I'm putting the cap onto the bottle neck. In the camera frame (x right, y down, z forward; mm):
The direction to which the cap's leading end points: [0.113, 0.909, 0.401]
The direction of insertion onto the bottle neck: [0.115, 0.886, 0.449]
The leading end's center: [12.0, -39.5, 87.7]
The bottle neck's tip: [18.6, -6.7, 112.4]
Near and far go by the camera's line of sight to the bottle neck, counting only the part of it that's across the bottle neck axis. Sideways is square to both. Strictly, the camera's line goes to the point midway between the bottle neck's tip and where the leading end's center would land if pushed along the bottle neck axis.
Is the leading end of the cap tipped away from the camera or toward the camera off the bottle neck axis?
toward
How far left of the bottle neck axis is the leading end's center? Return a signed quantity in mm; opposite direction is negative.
1.0
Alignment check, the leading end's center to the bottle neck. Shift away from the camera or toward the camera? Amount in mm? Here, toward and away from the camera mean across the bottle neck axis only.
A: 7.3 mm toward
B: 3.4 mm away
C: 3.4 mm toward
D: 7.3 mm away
D
